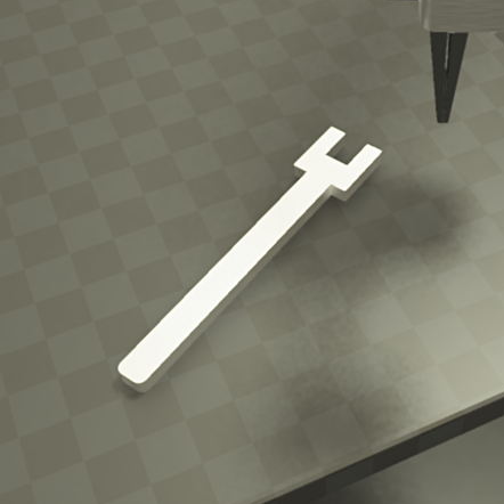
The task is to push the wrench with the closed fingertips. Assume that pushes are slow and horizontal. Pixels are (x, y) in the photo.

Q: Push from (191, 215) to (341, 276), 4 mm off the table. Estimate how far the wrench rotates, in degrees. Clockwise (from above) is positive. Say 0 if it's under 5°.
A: -32
